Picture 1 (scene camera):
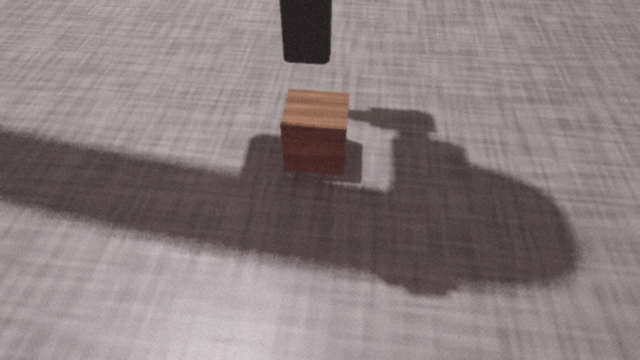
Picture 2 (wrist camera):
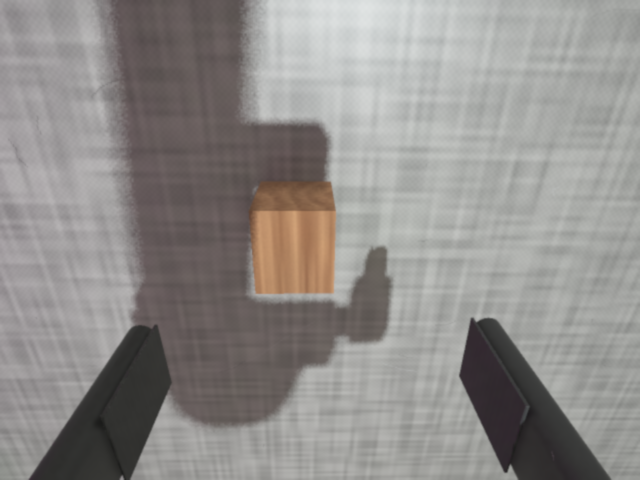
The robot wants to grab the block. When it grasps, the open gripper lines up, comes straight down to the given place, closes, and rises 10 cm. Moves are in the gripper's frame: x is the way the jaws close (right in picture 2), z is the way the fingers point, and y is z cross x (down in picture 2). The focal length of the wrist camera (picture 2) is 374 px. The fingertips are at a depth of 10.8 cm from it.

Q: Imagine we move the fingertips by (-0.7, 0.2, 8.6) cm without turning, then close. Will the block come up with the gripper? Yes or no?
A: Yes

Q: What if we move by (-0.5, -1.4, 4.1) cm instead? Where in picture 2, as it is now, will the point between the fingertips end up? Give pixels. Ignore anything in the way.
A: (301, 244)

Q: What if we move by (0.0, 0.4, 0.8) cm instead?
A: (315, 341)

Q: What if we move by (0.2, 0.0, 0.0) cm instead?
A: (322, 351)

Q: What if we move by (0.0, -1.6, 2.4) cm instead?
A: (314, 262)

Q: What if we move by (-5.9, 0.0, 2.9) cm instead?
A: (148, 296)

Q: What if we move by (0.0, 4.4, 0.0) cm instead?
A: (317, 451)
